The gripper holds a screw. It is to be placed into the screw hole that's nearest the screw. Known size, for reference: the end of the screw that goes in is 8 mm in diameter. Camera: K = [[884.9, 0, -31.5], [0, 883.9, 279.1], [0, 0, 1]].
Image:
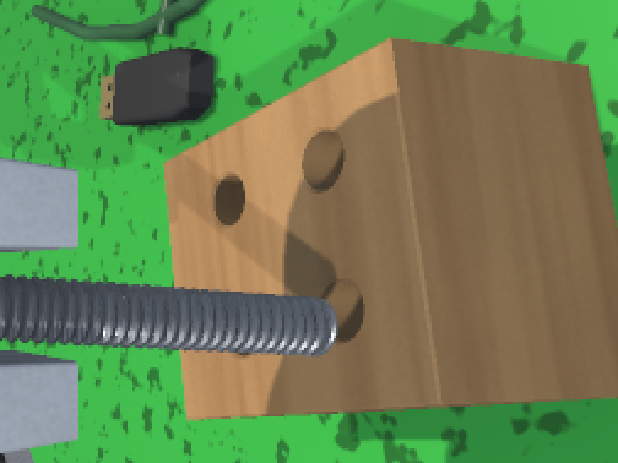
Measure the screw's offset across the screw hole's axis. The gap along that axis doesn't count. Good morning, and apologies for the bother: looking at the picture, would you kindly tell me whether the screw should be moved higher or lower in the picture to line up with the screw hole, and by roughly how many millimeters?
Higher, by 2 mm
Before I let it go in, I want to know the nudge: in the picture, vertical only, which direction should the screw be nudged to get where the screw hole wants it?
Up
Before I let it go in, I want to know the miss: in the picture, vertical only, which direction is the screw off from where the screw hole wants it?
Down
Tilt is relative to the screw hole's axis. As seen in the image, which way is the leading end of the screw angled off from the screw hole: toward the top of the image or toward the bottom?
bottom
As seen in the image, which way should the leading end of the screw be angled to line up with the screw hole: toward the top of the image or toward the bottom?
top
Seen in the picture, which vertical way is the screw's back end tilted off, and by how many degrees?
Up, 3°
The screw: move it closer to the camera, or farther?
Farther
